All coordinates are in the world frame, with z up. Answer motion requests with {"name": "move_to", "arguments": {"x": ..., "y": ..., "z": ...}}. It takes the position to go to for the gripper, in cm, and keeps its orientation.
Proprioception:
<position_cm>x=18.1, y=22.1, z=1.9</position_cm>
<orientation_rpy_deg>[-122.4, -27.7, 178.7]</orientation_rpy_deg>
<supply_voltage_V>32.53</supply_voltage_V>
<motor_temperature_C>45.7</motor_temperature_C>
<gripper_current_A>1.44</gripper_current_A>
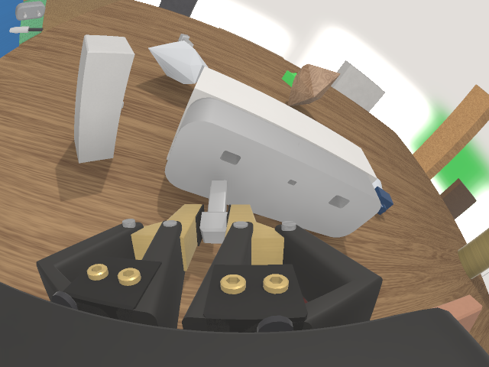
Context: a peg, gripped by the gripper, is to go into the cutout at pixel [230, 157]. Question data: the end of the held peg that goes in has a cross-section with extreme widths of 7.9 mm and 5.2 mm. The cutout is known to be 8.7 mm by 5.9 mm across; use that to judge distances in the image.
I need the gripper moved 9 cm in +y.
{"name": "move_to", "arguments": {"x": 18.1, "y": 31.1, "z": 1.9}}
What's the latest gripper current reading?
1.44 A
